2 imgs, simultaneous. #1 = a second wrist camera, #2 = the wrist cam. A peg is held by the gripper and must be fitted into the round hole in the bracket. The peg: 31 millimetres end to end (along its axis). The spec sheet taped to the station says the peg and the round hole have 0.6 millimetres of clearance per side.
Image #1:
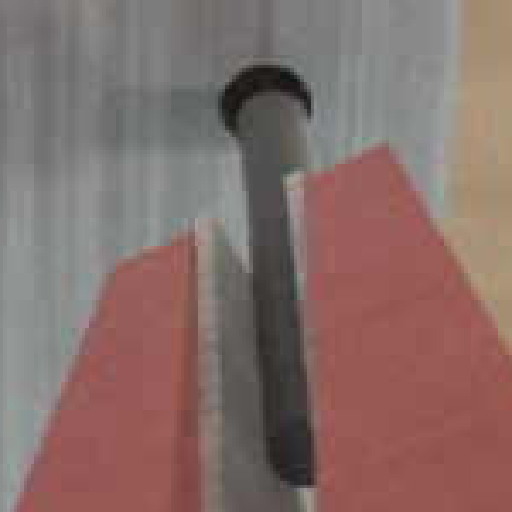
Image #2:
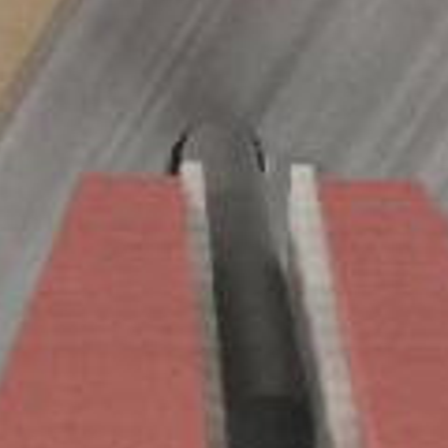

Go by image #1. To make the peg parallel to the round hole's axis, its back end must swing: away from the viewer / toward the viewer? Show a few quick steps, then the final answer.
If it were straight, the peg would be seen about 29° from end-on
It's seen about 31° from end-on
Its back end leans 31 - 29 = 2° away from the viewer, so its leading end points toward the viewer
Final answer: toward
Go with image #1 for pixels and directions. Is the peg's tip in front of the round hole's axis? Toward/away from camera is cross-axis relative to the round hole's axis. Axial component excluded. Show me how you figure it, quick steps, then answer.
Image #1: leading end at (271, 121), round hole at (265, 106)
Image #2: leading end at (218, 155), round hole at (216, 169)
Let g be the gap along the axis, d the offset away from image #1's camera, and s the offset to the right in image #1
s ≈ 0.3 mm
In image #1 it looks 1.0 mm out along the axis: 0.47 g + 0.88 d = 1.0
In image #2 it looks -0.8 mm out along the axis: 0.44 g - 0.8 d - 0.4 s = -0.8
Solving: g = 0.3 mm, d = 1.0 mm
Final answer: no
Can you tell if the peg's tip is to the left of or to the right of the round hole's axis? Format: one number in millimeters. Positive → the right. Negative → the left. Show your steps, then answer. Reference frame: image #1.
Leading end at (271, 121), round hole at (265, 106)
Gap along the axis ≈ 0.3 mm
Pushed straight in, it lands at (271, 119)
Its miss has a component of 4.4 px to the right
Scale that way ≈ 15.65 px/mm
Offset = 4.4 / 15.65 = 0.3 mm
Final answer: 0.3
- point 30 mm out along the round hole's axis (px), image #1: (302, 391)
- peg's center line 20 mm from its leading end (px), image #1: (294, 312)
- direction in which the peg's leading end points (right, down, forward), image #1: [-0.01, -0.40, 0.91]
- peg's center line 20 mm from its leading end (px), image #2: (247, 316)
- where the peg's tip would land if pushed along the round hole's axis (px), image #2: (218, 153)
